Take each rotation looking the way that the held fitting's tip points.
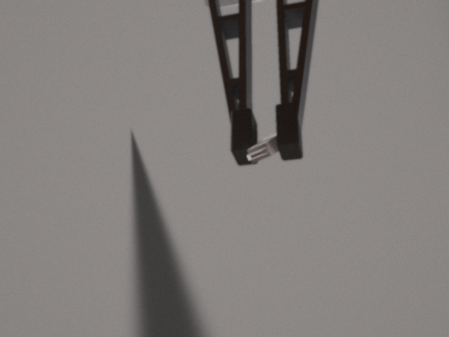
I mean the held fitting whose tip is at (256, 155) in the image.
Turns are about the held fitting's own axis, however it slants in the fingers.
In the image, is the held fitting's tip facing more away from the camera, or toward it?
Toward
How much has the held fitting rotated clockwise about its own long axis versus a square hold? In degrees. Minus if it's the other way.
16
